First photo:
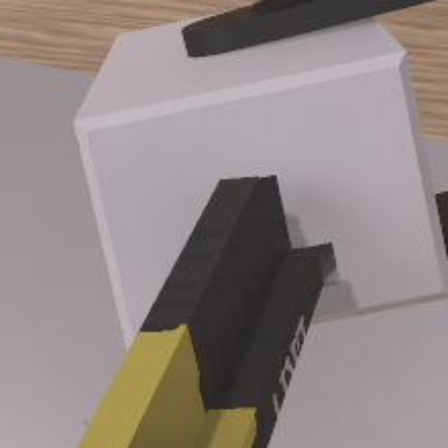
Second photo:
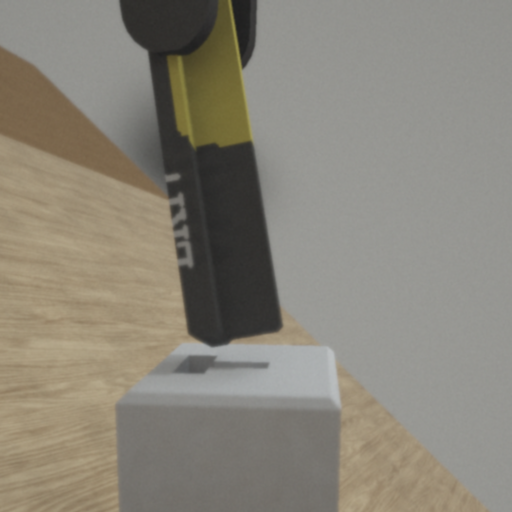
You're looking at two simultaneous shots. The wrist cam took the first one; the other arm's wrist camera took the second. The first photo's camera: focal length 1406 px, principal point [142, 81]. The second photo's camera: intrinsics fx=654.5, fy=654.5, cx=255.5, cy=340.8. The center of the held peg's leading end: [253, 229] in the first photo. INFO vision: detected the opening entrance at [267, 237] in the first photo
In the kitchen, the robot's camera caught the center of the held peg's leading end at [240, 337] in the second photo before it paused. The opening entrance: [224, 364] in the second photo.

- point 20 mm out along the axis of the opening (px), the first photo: [277, 306]
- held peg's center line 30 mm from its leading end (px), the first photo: [161, 431]
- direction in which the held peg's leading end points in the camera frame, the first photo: [0.29, -0.39, 0.88]
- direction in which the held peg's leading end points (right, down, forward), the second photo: [0.15, 0.98, -0.13]
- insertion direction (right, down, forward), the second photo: [0.00, 0.98, 0.18]
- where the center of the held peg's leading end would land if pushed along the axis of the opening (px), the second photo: [240, 363]
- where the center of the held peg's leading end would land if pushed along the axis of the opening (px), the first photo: [252, 219]

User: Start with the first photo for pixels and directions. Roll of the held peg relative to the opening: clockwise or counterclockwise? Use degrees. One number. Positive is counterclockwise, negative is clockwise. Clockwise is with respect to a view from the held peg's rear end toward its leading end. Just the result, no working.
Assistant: -1

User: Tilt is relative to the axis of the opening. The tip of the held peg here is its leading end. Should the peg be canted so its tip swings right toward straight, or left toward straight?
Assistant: Left

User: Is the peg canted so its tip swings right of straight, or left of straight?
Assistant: Right

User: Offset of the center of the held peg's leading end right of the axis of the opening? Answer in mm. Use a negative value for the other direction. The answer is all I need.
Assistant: -1

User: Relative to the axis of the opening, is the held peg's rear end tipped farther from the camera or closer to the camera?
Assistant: farther

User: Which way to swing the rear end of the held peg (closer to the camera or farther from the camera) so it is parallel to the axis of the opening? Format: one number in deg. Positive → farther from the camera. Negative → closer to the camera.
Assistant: -12

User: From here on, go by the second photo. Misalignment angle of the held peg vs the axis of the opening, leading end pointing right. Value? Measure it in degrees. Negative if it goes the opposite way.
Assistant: 8

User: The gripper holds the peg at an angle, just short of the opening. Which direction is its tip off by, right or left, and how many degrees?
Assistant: Right, 8 degrees

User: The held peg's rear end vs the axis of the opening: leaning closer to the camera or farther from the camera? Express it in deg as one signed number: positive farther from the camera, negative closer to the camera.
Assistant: 18

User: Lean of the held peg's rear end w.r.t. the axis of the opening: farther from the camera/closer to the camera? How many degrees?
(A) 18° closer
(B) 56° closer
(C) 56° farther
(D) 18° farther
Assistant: D
